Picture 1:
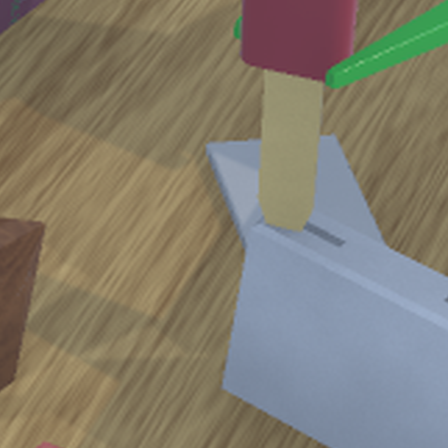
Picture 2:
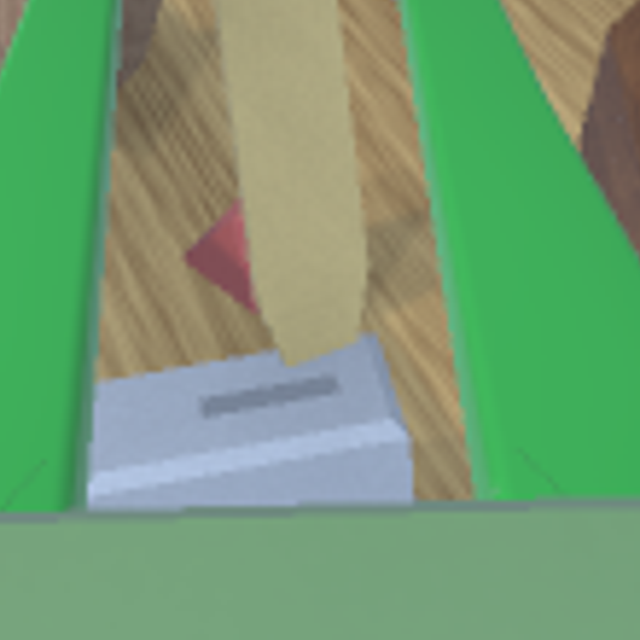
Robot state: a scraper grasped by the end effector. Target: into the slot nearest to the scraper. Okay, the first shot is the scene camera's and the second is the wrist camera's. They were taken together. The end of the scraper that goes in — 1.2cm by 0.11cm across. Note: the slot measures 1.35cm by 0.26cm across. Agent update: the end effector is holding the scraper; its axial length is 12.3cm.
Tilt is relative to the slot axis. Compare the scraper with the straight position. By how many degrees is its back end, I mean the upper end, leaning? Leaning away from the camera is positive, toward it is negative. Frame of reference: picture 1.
-10°
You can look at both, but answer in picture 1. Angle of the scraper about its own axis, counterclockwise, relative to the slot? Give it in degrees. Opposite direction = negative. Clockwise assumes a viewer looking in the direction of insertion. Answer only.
17
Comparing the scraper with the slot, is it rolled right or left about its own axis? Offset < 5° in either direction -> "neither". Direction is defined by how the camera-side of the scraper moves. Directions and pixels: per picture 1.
Right
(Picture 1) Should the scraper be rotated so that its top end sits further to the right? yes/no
yes
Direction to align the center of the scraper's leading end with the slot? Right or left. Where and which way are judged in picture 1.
Right
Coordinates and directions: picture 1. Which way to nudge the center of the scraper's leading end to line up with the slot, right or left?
Right
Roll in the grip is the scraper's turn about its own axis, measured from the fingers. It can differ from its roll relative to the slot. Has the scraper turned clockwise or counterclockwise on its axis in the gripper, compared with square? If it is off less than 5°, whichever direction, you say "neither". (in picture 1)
Counterclockwise
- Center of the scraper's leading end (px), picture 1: (284, 227)
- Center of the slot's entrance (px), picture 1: (316, 231)
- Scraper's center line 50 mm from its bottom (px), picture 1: (295, 64)
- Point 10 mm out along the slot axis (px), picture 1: (323, 195)
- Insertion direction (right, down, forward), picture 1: [-0.07, 0.75, 0.66]
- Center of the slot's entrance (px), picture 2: (269, 395)
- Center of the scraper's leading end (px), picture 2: (321, 354)
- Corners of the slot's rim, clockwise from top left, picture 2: (198, 398), (335, 374), (340, 392), (202, 417)
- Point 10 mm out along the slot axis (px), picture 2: (260, 315)
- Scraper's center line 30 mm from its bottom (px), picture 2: (285, 74)
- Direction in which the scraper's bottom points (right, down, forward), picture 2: [0.13, 0.95, 0.28]
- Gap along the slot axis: 0 mm
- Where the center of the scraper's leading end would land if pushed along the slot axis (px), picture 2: (321, 356)
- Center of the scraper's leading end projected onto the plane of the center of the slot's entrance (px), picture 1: (283, 228)
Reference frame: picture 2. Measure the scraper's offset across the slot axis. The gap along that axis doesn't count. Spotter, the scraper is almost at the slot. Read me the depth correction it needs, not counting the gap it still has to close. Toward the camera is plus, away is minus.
+5 mm
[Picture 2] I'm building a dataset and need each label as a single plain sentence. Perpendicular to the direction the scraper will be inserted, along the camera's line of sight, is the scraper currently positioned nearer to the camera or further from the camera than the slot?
It is positioned further from the camera.
